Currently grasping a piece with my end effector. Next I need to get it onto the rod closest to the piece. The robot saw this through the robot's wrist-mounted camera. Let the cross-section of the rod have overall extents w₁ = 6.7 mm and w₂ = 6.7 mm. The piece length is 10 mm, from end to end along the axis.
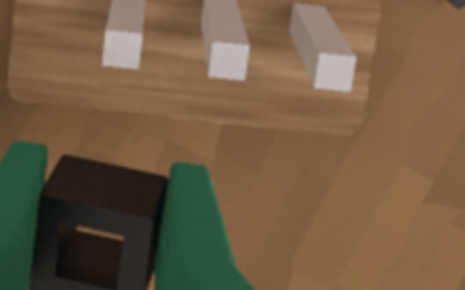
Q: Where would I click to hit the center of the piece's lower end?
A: x=109, y=211
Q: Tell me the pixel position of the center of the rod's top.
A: x=122, y=49
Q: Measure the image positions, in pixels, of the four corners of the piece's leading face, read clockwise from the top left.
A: x=61, y=151, x=169, y=175, x=156, y=268, x=51, y=245
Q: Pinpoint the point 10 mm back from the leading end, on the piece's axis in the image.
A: x=88, y=256
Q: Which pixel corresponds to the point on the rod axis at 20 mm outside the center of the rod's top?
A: x=117, y=84
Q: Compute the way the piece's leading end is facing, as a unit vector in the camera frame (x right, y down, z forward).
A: [0.20, -0.32, 0.93]
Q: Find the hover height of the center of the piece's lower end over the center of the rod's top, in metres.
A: 0.0606
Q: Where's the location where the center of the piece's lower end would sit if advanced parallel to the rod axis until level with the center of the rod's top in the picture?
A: x=127, y=65
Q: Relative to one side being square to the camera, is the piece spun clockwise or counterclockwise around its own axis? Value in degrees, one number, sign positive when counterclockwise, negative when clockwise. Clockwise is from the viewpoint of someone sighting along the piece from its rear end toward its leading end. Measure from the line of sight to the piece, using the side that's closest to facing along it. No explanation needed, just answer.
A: +15
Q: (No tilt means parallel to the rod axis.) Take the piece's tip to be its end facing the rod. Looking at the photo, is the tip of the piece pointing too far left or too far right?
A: It's pointing too far right.
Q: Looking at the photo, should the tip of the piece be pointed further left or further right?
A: It should be pointed further left.
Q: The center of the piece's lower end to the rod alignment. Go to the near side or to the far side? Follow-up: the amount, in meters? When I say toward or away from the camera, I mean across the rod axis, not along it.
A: 0.0028 m to the near side
